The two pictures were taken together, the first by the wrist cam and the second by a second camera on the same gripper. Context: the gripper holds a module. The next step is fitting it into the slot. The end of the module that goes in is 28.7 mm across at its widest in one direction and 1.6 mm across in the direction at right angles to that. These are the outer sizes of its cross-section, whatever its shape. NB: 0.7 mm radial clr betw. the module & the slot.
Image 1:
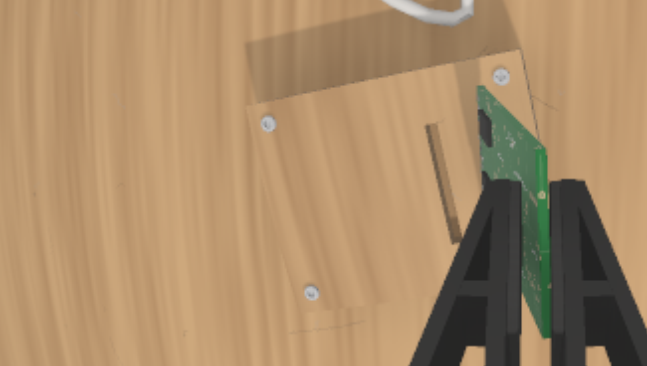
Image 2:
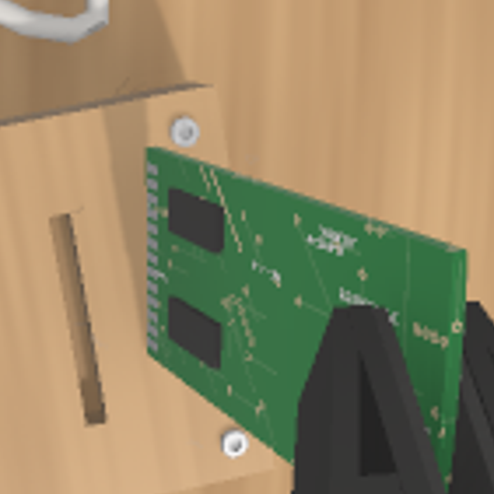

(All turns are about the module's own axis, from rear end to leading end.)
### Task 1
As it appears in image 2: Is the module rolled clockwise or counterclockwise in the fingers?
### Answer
Counterclockwise

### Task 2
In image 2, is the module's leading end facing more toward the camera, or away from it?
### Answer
Away

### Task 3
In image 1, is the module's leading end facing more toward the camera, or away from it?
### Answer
Away

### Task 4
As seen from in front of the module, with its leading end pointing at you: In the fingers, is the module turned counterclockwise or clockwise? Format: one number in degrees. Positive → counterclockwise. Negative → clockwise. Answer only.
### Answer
-2
